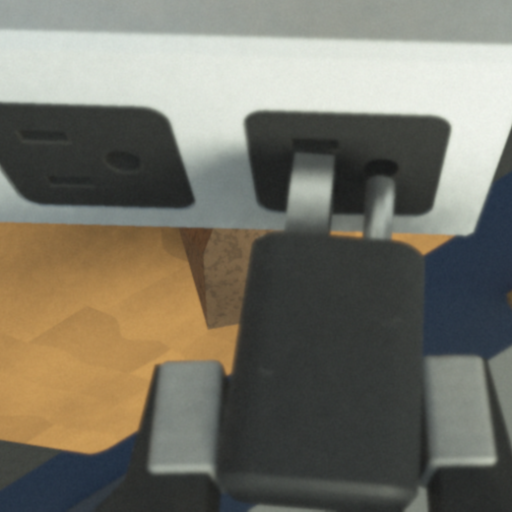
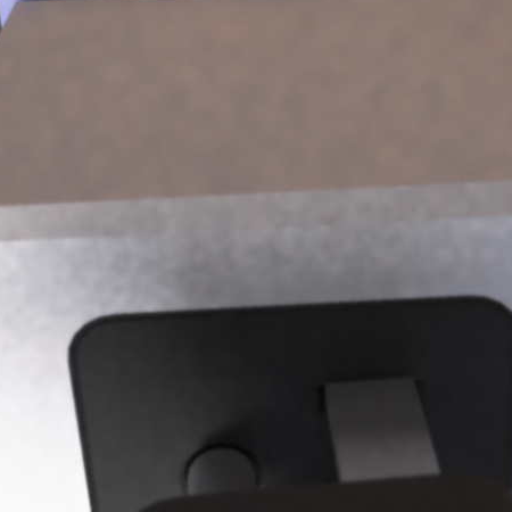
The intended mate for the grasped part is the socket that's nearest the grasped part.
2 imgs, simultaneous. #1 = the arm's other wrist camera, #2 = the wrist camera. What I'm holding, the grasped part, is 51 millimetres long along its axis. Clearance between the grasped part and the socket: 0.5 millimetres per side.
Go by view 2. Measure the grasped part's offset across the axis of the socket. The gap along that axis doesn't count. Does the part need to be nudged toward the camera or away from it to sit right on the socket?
Away from it

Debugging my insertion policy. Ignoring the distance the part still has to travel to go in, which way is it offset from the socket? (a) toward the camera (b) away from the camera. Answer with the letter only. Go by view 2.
a

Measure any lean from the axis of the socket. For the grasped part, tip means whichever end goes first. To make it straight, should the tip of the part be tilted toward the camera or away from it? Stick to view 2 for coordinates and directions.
The tip should be tilted 2° toward the camera.

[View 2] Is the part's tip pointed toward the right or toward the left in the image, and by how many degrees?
Toward the left, 3°

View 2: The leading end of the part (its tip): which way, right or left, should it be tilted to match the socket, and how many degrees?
Right, 3°
